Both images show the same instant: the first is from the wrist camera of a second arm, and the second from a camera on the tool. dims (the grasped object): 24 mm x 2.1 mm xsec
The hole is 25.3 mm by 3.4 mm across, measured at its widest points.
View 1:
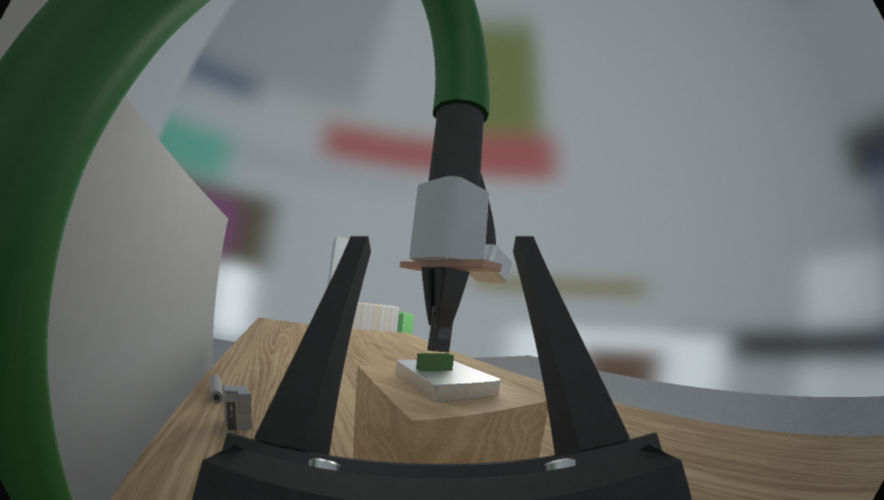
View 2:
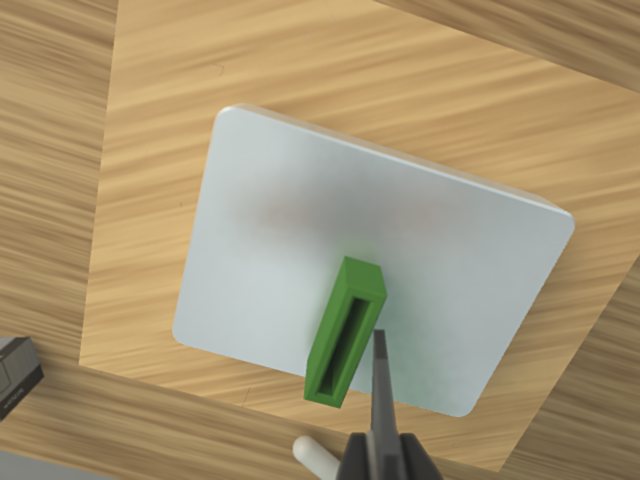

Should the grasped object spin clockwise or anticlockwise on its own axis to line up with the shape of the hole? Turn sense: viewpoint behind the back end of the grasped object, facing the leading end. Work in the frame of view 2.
Clockwise
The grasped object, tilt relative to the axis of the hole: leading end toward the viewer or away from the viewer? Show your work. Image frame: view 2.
If it were straight, the grasped object would be seen about 41° from end-on
It's seen about 34° from end-on
Its back end leans 41 - 34 = 7° toward the viewer, so its leading end points away from the viewer
Answer: Away
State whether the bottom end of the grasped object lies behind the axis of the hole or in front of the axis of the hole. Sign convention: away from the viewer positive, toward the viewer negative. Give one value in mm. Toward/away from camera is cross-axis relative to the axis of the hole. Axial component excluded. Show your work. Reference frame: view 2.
View 2: leading end at [377, 382], hole at [343, 351]
View 1: leading end at [438, 351], hole at [436, 354]
Let g be the gap along the axis, d the offset away from view 2's camera, and s the offset to the right in view 2
s ≈ 6.5 mm
In view 2 it looks 6.2 mm out along the axis: 0.6 g + 0.8 d - 0.05 s = 6.2
In view 1 it looks 2.2 mm out along the axis: 0.98 g - 0.14 d - 0.11 s = 2.2
Solving: g = 3.7 mm, d = 5.4 mm
Answer: +5.4
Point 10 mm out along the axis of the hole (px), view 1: [437, 342]
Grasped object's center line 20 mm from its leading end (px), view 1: [441, 327]
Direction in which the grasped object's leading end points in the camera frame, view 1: [-0.13, 0.95, -0.28]
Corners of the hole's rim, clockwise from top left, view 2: [354, 298], [371, 303], [332, 398], [317, 394]
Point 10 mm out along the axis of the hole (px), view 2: [344, 384]
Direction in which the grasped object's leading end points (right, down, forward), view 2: [0.09, -0.25, 0.96]
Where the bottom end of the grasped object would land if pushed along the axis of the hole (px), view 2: [375, 370]
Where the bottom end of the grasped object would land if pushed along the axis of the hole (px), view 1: [438, 356]
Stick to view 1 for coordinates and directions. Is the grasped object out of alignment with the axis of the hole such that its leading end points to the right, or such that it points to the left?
Left
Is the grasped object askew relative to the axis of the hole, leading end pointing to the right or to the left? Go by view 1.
Left
